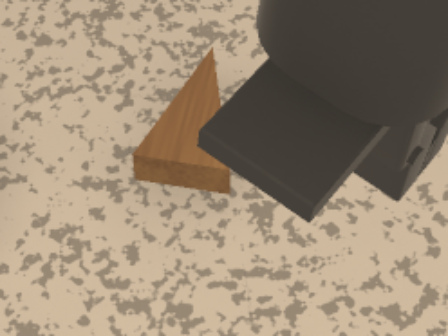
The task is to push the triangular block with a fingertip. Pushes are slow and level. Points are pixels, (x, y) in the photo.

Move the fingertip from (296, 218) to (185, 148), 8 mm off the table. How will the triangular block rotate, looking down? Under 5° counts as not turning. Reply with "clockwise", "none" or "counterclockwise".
clockwise
